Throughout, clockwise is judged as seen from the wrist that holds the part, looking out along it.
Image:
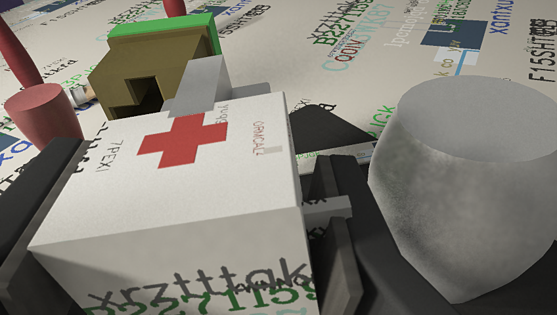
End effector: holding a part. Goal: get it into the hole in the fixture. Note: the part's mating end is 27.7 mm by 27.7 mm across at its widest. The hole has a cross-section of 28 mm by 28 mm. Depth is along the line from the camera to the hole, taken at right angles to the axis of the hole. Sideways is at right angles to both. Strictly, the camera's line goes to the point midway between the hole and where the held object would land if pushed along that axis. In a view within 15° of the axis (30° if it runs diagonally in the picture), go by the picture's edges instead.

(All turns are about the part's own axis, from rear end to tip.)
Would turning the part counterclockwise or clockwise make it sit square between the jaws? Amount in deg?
Clockwise, 16°
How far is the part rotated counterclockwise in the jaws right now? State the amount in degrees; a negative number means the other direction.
+16
